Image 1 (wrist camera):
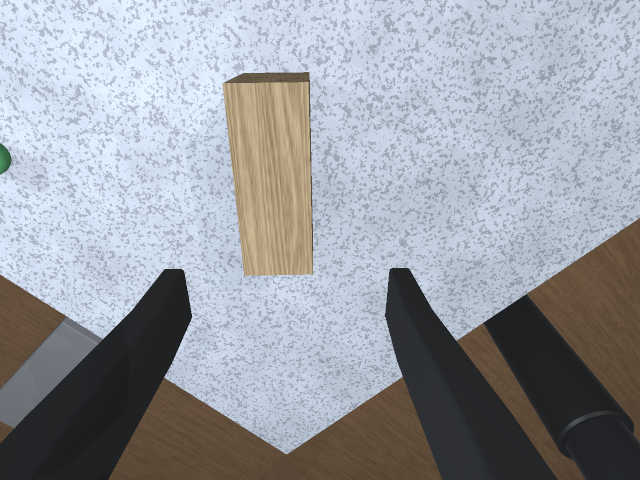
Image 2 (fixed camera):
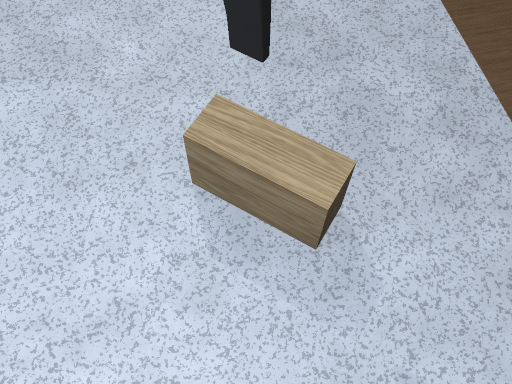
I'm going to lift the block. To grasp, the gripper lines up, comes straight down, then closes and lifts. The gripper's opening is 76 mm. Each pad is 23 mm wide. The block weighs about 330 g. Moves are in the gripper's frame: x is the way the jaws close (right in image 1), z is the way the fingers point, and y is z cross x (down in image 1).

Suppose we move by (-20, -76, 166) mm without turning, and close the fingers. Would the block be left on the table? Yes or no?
Yes

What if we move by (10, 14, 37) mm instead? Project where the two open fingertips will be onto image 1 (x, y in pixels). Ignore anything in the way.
(235, 274) and (393, 273)

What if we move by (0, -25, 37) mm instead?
(203, 198) and (377, 198)
